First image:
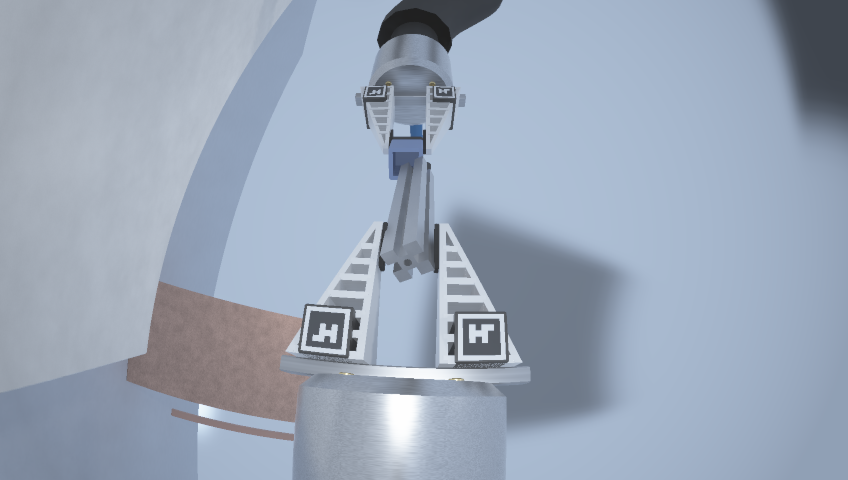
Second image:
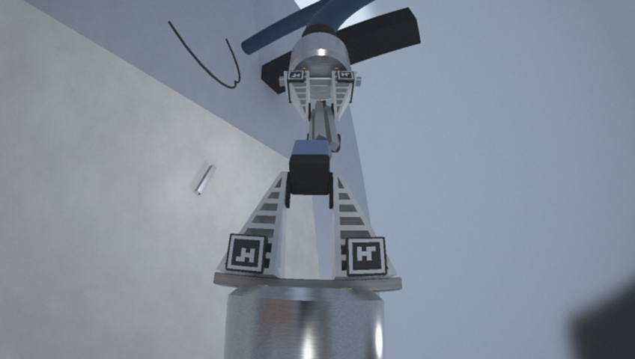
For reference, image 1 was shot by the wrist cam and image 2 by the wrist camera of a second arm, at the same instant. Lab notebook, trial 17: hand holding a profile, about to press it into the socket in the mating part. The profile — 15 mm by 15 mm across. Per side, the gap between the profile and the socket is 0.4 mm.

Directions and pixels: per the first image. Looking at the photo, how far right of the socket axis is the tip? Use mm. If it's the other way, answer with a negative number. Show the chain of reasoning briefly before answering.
Tip at [417, 171], socket at [405, 164]
Gap along the axis ≈ 2.3 mm
Pushed straight in, it lands at [417, 169]
Its miss has a component of 12.3 px right
Scale that way ≈ 1.63 px/mm
Offset = 12.3 / 1.63 = 7.5 mm
Answer: +7.5
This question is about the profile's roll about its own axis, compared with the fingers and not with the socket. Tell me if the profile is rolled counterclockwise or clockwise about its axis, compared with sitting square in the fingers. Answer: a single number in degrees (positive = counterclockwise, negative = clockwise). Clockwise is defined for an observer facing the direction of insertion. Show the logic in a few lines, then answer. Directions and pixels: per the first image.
Across its tip, its midline runs from [406, 176] to [428, 165]
Square in the fingers, that would run from [405, 170] to [429, 171]
So it's rolled about 28° counterclockwise
Answer: +28
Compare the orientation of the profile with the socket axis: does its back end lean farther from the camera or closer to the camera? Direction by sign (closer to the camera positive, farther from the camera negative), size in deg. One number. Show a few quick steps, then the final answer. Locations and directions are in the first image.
Tip at [417, 171]
50 mm back along its center line: [413, 210]
If it were straight, that would be at [416, 207]
The difference has a component of 3.6 px farther from the camera
At about 1.9 px/mm, that's 3.6 / 1.9 = 1.9 mm
Its back end leans asin(1.9 / 50) = 2° that way, so its tip points closer to the camera
Answer: -2
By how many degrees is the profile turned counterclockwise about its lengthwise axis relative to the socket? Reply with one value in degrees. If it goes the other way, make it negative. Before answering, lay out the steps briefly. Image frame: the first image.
Across its tip, its midline runs from [406, 176] to [428, 165]
Matched to the socket, that would run from [405, 170] to [429, 171]
So it's rolled about 28° counterclockwise
Answer: +28
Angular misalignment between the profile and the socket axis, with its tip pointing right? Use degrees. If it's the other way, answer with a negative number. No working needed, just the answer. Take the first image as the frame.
+1
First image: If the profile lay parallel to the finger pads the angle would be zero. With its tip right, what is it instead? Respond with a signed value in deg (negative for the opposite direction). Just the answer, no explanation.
0
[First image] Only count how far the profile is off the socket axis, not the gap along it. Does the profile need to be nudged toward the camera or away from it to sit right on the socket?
Toward it
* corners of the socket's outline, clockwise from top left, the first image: [392, 151], [418, 152], [418, 176], [393, 176]
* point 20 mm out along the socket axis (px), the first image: [404, 175]
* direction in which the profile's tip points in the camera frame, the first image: [0.02, -0.56, 0.83]
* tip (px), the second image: [323, 149]
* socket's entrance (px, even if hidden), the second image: [311, 155]
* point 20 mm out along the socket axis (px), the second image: [313, 143]
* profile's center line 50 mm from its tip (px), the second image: [321, 123]
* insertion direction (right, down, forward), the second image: [-0.02, 0.51, -0.86]
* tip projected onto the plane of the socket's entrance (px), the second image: [323, 150]
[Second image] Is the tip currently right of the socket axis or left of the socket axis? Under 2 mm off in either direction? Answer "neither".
right
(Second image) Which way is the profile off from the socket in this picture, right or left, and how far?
Right, 7.1 mm
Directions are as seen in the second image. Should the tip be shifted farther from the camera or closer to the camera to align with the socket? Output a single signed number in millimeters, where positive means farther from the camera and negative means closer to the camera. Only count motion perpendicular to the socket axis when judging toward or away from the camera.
+3.8
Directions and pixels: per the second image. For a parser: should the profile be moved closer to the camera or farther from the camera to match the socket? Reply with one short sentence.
It should be moved farther from the camera.
